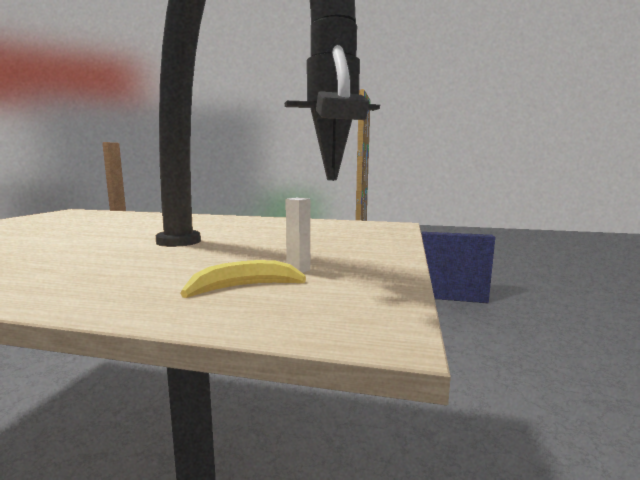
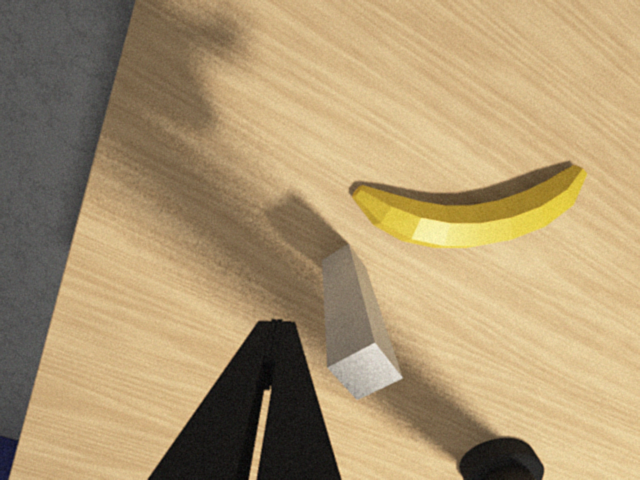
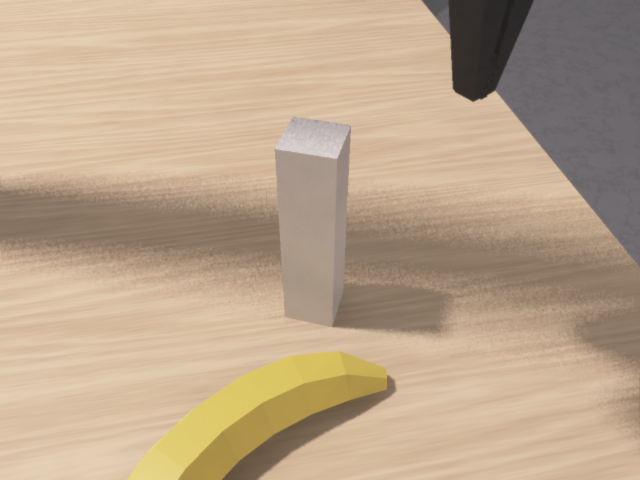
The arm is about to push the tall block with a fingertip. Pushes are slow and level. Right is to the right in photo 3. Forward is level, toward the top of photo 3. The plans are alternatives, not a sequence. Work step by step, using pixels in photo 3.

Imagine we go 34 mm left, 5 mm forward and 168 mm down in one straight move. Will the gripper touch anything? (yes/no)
Path of the gripper's tip: (473, 93) to (361, 344)
Height above the table: 144 mm to -24 mm
After 133 mm, the body of the gripper hits the tall block at (337, 158).
Answer: yes

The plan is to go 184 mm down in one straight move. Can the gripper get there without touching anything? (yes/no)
Path of the gripper's tip: (473, 93) to (416, 366)
Height above the table: 144 mm to -40 mm
After 145 mm, a finger hits the table at (417, 320).
Answer: no
